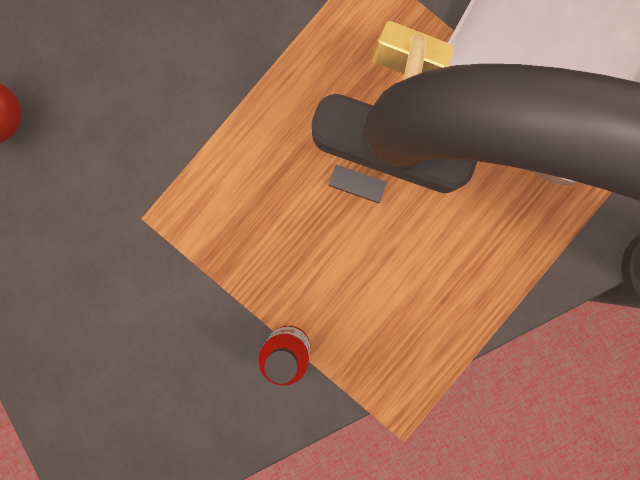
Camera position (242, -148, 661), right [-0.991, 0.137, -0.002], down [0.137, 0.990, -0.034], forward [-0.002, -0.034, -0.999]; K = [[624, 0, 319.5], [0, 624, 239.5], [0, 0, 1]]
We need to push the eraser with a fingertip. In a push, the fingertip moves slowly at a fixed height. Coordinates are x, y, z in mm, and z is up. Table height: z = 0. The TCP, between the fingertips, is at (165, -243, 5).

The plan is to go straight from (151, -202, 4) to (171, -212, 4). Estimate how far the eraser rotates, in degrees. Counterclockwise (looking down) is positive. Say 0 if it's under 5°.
0
